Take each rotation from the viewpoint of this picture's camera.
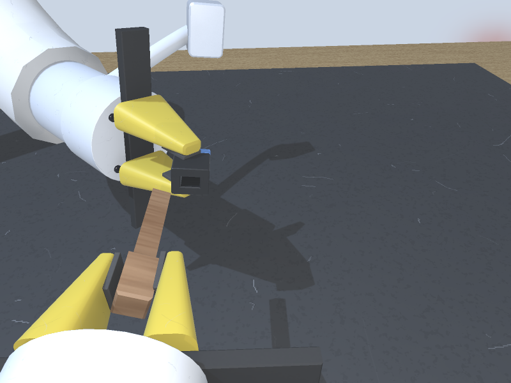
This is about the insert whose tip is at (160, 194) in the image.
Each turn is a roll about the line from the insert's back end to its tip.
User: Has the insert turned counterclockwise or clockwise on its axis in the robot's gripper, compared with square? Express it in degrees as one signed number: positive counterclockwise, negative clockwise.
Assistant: -22
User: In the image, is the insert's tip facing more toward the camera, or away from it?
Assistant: away
